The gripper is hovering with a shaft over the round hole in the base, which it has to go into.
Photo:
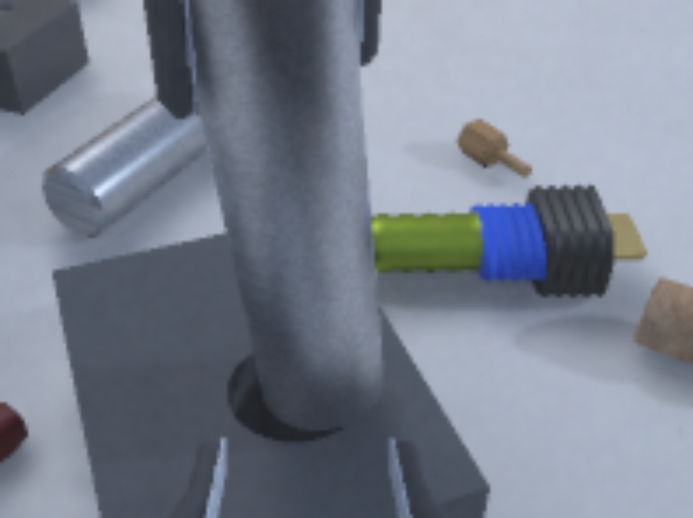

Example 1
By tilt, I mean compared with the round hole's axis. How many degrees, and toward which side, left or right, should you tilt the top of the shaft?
5.3 degrees, right
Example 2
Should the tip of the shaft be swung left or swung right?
It should be swung left.
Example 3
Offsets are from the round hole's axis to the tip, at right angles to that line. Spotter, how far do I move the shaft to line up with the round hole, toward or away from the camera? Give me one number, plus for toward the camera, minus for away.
-3.1 mm
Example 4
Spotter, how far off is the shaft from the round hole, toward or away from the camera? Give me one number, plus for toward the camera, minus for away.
+3.1 mm
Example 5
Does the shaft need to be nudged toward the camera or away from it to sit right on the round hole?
Away from it
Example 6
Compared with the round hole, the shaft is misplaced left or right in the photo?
Right
